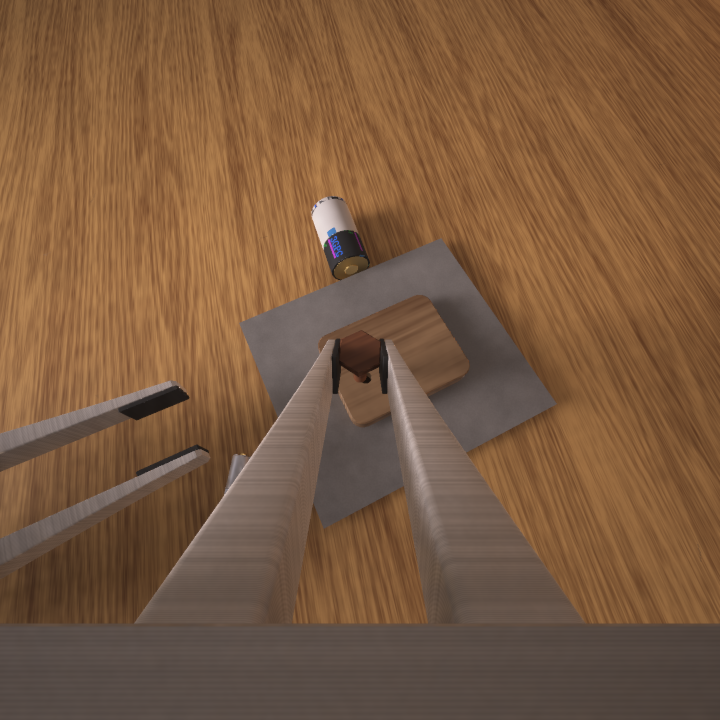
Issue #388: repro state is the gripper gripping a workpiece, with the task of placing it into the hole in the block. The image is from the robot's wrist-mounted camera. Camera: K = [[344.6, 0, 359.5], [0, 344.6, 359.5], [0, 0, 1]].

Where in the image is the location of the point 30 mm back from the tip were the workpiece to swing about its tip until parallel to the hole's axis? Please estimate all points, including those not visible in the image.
[360, 356]

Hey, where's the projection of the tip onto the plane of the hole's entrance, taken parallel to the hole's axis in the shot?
[360, 382]

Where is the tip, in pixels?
[360, 376]

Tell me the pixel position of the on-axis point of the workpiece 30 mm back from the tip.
[360, 356]

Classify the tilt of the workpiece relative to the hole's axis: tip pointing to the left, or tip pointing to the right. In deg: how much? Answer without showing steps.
0°

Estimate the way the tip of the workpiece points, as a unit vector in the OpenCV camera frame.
[0.00, 0.34, 0.94]

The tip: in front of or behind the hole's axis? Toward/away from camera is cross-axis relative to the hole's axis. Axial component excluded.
in front

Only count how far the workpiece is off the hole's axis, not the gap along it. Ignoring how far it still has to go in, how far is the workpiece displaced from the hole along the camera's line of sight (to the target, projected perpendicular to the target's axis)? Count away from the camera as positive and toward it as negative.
-3 mm

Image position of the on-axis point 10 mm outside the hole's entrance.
[365, 372]

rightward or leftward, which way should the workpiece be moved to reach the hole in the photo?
rightward

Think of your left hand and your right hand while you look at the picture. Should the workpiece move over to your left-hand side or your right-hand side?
It should move over to the right-hand side.

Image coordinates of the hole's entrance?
[365, 377]
